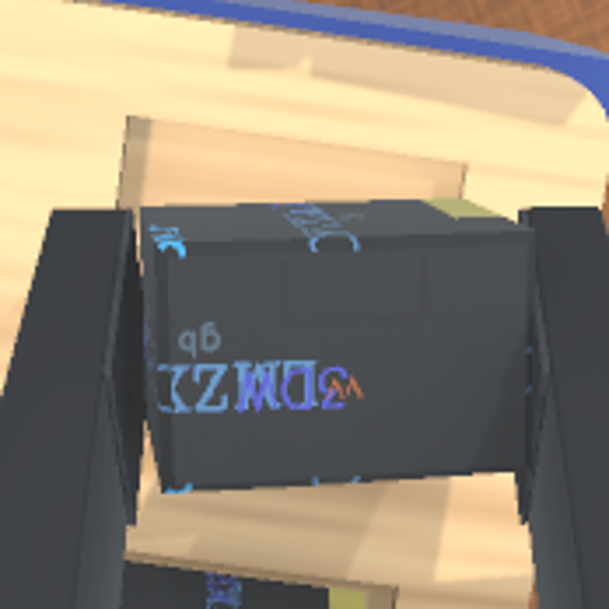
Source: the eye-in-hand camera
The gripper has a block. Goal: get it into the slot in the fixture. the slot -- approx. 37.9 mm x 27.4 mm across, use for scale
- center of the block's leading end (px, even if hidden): (303, 306)
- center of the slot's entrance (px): (280, 260)
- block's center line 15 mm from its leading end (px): (330, 339)
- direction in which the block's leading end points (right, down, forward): [-0.22, -0.08, 0.97]
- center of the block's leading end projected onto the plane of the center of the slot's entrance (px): (305, 254)
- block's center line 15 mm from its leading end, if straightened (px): (302, 349)

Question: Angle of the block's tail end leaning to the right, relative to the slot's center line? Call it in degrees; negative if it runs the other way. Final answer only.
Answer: +9

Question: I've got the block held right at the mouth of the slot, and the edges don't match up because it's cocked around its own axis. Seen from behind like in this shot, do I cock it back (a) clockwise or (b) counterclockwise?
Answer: a

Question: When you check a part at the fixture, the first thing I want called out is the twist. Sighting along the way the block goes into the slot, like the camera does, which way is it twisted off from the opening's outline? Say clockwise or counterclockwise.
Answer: counterclockwise

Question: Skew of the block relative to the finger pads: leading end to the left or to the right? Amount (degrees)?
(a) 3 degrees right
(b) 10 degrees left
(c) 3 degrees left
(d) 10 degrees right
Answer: b
